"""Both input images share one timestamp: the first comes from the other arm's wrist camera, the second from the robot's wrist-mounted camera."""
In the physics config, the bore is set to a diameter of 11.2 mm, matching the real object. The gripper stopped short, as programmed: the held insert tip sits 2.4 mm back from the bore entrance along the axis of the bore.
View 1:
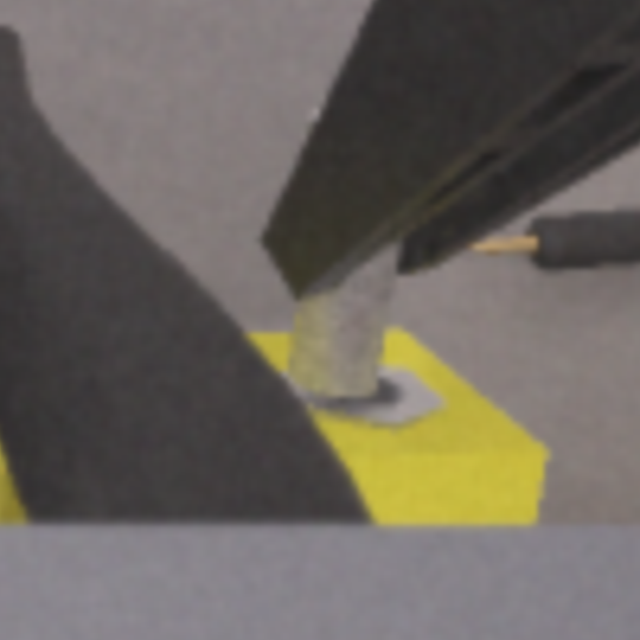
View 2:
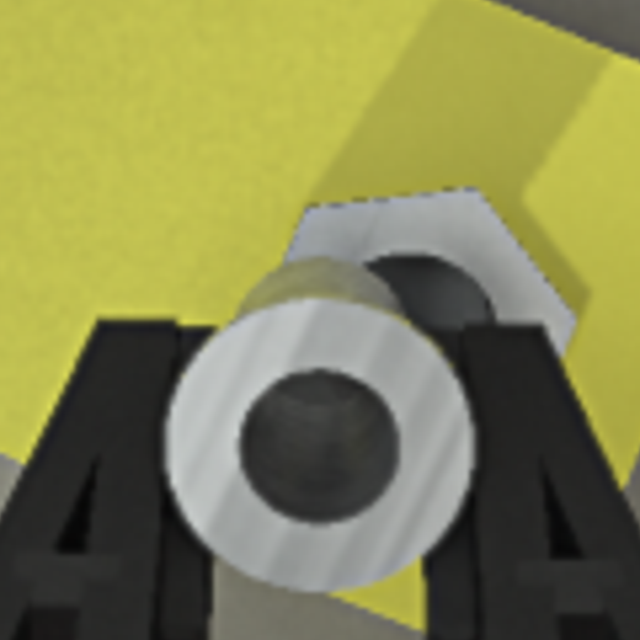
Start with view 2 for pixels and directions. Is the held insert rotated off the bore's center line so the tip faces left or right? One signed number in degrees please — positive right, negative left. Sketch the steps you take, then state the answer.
Tip at (320, 344)
30 mm back along its center line: (319, 438)
If it were straight, that would be at (319, 416)
The difference has a component of 0.4 px right
At about 20.65 px/mm, that's 0.4 / 20.65 = 0.0 mm
Its tail end leans asin(0.0 / 30) = 0° that way
So: 0

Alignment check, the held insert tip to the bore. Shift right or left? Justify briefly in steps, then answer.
Tip at (320, 344), bore at (408, 341)
Gap along the axis ≈ 2.4 mm
Pushed straight in, it lands at (320, 339)
Its miss has a component of 88.2 px left
Scale that way ≈ 16.42 px/mm
Offset = 88.2 / 16.42 = 5.4 mm
So: right

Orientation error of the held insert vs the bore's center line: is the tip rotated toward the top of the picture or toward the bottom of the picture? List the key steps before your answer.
Tip at (320, 344)
30 mm back along its center line: (319, 438)
If it were straight, that would be at (319, 416)
The difference has a component of 21.4 px toward the bottom of the picture
At about 19.88 px/mm, that's 21.4 / 19.88 = 1.1 mm
Its tail end leans asin(1.1 / 30) = 2° that way, so its tip points toward the top of the picture
So: up

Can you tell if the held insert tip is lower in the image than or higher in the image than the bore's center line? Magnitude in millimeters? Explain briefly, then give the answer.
Tip at (320, 344), bore at (408, 341)
Gap along the axis ≈ 2.4 mm
Pushed straight in, it lands at (320, 339)
Its miss has a component of 2.0 px toward the top of the picture
Scale that way ≈ 15.96 px/mm
Offset = 2.0 / 15.96 = 0.1 mm
So: higher, 0.1 mm
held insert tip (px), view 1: (331, 378)
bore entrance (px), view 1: (360, 388)
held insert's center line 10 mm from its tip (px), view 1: (344, 302)
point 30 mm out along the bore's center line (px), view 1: (391, 155)
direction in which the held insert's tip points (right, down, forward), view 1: [-0.08, 0.95, 0.30]
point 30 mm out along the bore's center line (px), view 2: (428, 412)
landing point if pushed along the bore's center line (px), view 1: (329, 396)

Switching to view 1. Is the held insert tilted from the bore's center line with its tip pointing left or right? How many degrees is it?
left, 2 degrees
